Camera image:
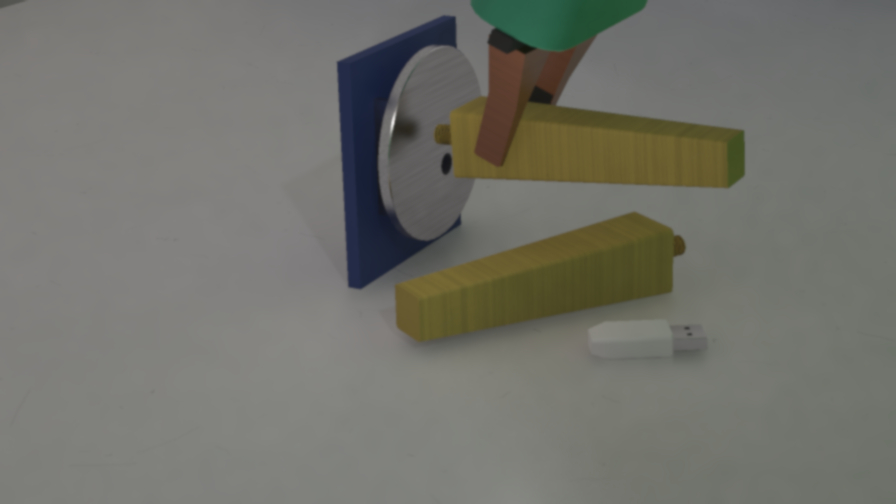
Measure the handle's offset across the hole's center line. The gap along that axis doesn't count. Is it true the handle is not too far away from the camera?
Yes
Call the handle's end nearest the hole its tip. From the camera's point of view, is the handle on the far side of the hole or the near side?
The near side
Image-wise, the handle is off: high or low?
High
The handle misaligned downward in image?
No
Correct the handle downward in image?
Yes
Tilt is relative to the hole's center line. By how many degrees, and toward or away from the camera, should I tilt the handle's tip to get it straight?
2 degrees, toward the camera.
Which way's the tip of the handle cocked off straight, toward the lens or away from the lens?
Away
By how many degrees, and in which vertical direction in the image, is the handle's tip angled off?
2° down
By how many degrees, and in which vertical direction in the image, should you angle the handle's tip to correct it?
2° up
